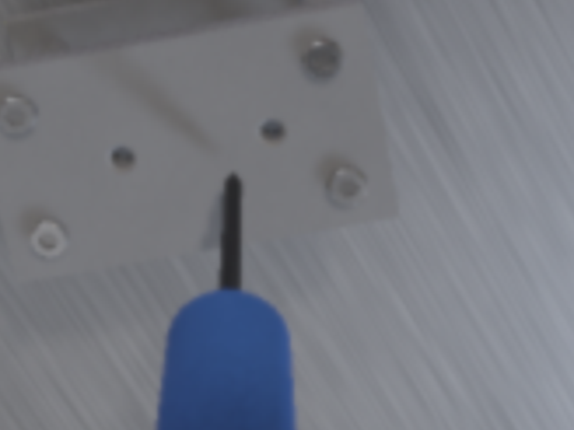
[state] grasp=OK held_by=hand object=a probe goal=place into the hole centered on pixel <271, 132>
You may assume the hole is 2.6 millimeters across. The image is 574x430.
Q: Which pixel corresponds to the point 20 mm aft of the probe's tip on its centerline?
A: [230, 258]

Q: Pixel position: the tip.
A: [233, 172]

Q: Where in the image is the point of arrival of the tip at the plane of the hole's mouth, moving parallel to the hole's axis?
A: [233, 167]

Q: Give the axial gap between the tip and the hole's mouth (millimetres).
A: 1.4

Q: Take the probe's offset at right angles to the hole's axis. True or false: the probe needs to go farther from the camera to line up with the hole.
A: False

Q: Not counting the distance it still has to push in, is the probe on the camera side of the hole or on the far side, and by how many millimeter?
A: On the far side, 4.6 mm.

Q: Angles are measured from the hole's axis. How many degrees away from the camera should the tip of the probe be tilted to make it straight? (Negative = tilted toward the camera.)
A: 2°

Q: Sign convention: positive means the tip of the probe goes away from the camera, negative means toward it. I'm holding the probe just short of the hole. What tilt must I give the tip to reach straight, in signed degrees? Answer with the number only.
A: 2

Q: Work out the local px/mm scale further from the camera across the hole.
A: 7.9

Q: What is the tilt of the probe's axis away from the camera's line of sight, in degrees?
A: 25

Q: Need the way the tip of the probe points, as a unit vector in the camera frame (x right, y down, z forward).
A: [0.00, -0.28, 0.96]

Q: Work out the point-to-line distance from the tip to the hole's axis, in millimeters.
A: 6.4
